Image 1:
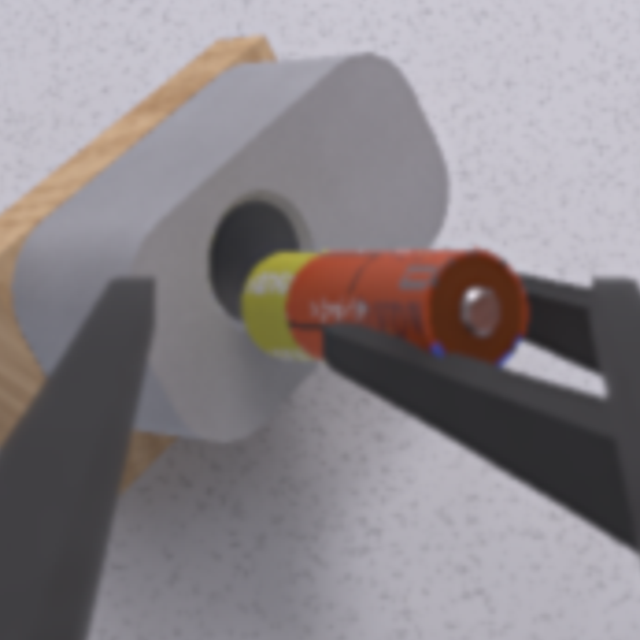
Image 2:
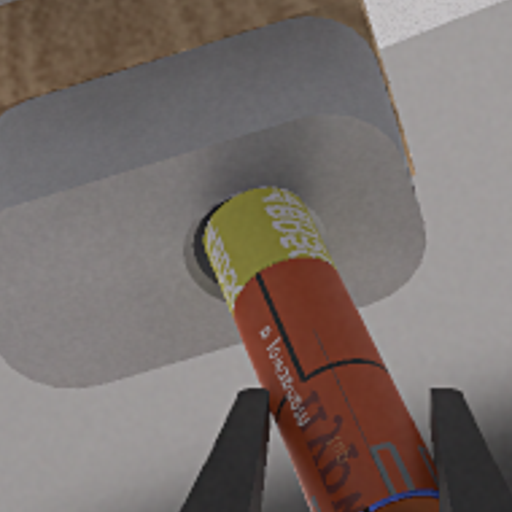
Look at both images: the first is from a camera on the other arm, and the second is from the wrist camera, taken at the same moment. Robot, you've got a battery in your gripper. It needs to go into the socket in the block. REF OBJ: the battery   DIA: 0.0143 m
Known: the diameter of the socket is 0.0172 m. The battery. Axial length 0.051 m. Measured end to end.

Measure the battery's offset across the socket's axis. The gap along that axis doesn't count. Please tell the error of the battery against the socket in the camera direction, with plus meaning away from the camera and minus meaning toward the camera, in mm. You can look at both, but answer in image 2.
-6.2 mm
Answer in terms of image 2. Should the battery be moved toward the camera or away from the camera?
away from the camera
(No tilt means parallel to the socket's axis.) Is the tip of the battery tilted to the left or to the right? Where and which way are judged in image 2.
The tip is tilted to the left.
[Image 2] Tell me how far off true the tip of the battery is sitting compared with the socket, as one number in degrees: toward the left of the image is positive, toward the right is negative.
14°
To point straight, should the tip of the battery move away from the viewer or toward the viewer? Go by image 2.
away
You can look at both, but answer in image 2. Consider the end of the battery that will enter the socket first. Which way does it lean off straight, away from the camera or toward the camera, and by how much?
Toward the camera, 7°
